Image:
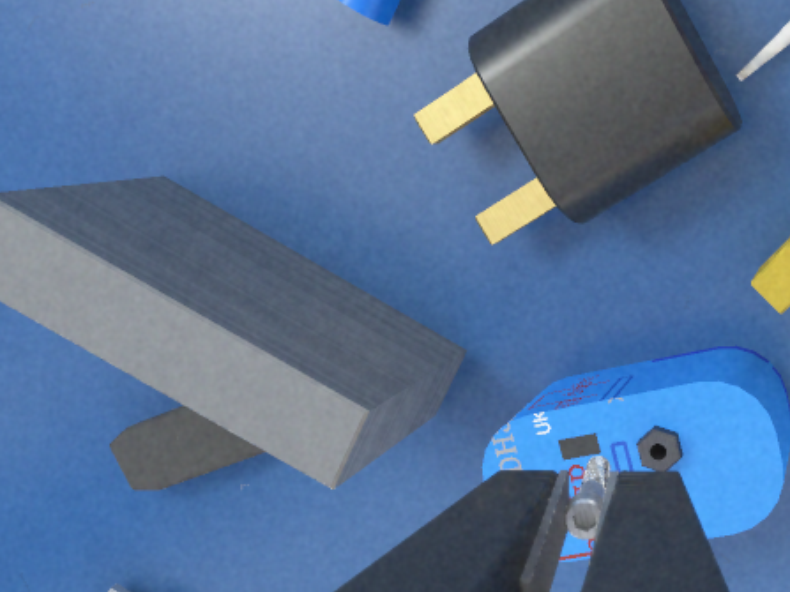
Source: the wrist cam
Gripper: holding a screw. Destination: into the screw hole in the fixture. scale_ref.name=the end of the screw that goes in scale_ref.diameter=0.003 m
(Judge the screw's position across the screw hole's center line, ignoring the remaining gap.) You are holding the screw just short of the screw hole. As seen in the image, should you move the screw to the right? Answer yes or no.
No

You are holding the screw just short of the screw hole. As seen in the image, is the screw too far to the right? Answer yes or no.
Yes

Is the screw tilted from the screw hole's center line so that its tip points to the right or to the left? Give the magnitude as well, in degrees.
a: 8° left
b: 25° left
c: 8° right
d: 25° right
a

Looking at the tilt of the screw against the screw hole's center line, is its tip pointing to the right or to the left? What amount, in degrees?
8° left

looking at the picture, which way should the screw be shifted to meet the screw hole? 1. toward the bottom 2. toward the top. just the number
1

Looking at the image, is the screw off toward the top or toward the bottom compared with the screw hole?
It's off toward the top of the image.

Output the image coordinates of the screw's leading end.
(598, 466)

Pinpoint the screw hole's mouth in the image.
(658, 452)

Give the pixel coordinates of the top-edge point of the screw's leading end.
(598, 455)

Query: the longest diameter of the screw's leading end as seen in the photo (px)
24

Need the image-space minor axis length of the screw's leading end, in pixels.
23

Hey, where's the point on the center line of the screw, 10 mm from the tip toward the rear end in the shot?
(592, 491)

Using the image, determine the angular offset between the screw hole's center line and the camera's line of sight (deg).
19

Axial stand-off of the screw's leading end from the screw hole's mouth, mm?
71.1 mm

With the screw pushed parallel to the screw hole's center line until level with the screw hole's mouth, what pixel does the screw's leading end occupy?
(681, 352)

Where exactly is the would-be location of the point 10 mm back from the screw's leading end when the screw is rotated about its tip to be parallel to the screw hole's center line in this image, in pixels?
(580, 491)
